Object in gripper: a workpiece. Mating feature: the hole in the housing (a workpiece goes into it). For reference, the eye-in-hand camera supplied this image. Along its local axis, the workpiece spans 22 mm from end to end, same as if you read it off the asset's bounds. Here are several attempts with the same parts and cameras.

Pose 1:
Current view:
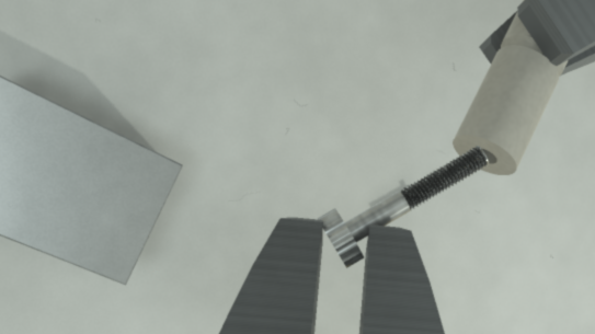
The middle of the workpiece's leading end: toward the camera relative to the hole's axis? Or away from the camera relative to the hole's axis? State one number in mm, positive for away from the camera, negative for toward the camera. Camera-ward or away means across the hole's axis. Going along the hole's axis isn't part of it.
-6.2

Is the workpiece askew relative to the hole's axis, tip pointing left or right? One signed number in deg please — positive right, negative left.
33

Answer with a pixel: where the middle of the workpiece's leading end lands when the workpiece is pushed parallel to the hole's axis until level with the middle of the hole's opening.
[492, 136]

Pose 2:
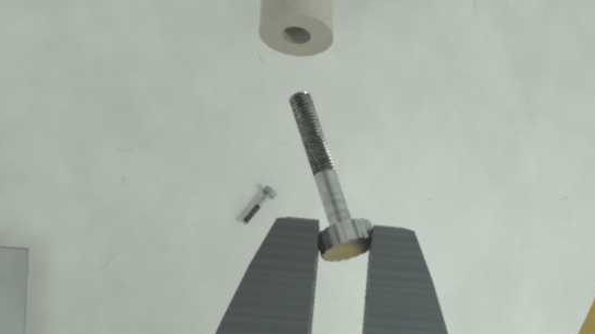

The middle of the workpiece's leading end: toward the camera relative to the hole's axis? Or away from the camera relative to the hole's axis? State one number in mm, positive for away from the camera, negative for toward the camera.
3.6

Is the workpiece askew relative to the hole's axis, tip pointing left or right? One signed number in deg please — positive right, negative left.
-19

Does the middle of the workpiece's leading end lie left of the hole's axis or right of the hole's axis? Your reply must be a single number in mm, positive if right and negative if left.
0.8

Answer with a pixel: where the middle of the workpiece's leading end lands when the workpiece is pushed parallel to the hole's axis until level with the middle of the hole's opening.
[301, 52]

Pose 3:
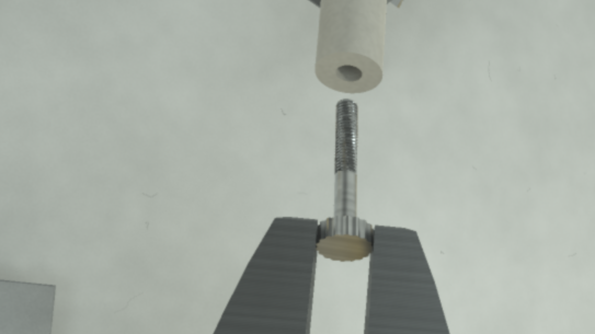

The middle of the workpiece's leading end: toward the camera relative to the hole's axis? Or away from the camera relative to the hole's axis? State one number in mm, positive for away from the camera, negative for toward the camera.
-1.0

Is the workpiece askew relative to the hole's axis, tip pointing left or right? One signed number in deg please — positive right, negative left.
-2

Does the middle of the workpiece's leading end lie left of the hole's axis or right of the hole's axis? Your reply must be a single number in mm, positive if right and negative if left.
0.0

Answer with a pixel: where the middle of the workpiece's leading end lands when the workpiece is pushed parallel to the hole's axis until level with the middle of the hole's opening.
[349, 69]

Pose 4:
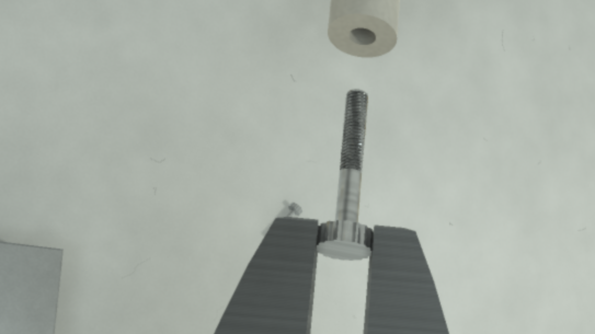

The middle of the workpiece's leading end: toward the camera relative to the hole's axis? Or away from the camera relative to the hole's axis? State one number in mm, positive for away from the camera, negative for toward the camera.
0.0

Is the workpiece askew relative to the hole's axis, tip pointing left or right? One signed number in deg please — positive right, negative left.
0

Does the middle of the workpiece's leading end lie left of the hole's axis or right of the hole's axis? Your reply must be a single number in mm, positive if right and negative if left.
0.0

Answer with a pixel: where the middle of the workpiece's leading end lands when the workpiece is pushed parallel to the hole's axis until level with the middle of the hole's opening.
[362, 36]

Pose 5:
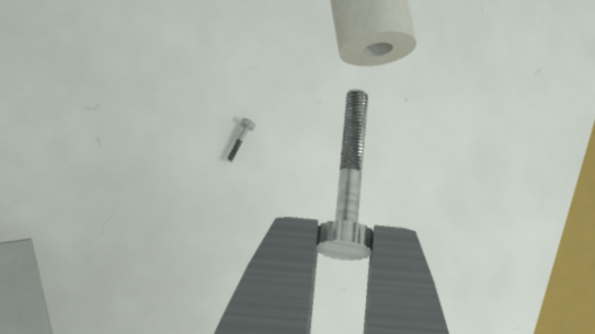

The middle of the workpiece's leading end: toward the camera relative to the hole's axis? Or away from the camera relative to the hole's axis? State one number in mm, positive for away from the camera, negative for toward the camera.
8.9

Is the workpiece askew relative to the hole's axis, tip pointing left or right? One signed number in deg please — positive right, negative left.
13

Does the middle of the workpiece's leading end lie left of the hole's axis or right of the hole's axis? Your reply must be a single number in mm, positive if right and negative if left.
-3.5

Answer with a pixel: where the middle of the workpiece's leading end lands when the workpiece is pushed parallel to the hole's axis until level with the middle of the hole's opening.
[355, 81]

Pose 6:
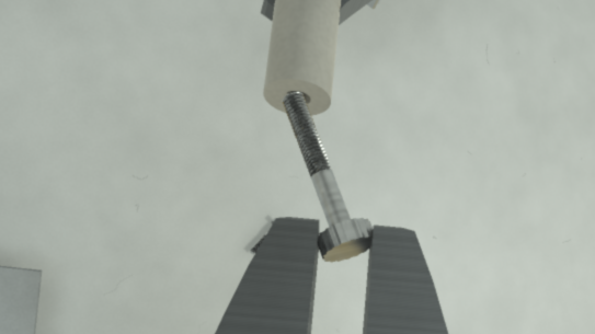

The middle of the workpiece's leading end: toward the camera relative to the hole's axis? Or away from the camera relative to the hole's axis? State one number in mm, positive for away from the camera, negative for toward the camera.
-6.8

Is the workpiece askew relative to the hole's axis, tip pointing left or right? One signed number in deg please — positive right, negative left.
-24

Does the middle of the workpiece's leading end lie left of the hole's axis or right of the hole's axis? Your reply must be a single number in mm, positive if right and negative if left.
-0.6

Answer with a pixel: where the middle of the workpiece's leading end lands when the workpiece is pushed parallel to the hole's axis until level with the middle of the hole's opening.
[295, 70]

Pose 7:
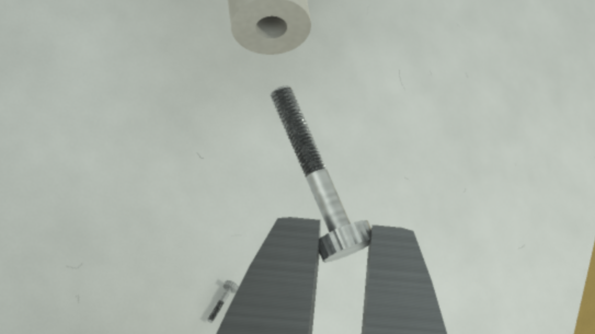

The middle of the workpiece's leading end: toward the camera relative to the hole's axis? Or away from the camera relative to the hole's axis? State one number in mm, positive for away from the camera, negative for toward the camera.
6.9

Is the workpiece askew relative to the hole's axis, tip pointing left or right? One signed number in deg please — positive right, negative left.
-15

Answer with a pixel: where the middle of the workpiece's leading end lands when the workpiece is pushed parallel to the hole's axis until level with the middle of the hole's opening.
[276, 65]

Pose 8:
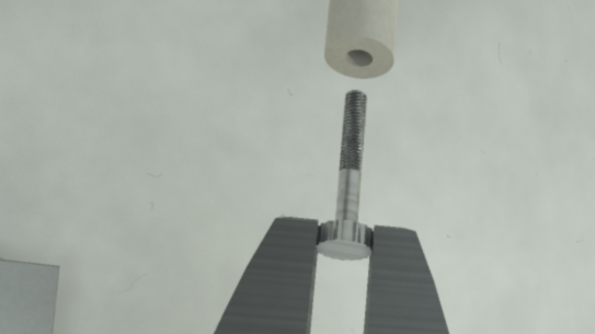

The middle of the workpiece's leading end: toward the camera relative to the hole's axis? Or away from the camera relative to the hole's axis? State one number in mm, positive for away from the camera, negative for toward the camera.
0.0

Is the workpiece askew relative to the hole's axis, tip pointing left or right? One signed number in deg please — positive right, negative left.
0

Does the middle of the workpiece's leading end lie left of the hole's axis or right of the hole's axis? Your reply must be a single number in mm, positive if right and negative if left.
0.0

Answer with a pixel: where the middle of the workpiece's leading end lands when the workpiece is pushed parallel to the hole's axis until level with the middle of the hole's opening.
[359, 58]
